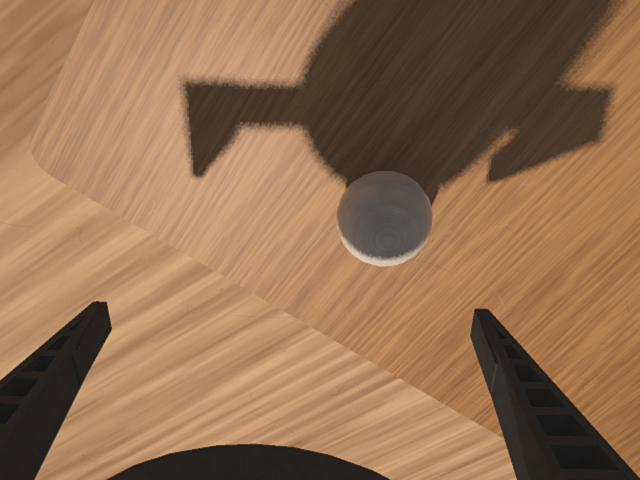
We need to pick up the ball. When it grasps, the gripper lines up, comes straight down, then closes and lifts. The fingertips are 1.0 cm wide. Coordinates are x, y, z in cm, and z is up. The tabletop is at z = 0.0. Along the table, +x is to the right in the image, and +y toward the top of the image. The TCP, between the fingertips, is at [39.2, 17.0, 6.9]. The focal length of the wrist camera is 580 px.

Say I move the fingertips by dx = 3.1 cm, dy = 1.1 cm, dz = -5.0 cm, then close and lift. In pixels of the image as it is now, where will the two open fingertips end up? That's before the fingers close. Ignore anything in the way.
[238, 209] and [534, 214]

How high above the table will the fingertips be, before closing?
2.0 cm

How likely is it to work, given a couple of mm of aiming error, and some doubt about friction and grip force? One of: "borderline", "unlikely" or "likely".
likely

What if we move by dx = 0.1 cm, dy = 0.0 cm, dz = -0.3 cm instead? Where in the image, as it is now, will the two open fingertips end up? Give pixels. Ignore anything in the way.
[117, 310] and [475, 317]

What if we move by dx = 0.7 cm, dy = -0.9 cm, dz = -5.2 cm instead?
[178, 255] and [457, 260]

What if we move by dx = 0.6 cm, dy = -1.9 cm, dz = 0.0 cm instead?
[138, 368] and [482, 375]
